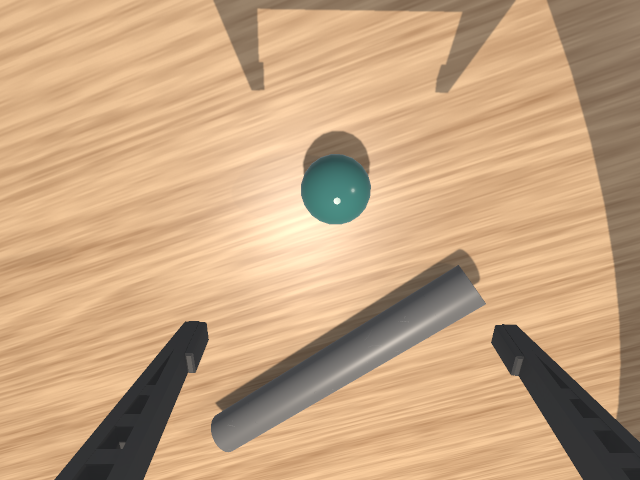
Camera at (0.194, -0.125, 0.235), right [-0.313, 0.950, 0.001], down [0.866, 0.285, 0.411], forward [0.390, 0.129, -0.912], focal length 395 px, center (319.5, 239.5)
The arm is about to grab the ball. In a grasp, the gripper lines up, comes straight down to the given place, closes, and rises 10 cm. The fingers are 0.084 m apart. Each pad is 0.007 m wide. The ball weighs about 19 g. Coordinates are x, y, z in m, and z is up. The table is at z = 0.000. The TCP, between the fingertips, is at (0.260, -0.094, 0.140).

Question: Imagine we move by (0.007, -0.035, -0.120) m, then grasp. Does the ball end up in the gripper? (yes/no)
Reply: no
